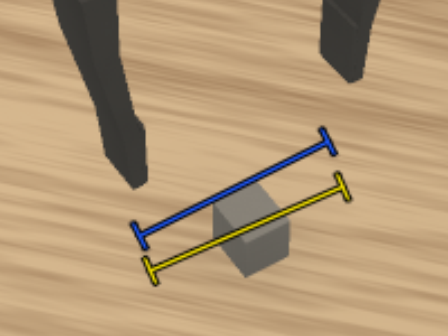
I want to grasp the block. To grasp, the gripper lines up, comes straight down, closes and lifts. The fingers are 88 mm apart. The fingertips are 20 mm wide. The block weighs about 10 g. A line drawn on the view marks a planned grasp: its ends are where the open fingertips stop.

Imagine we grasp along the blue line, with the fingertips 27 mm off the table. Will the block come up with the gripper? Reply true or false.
false
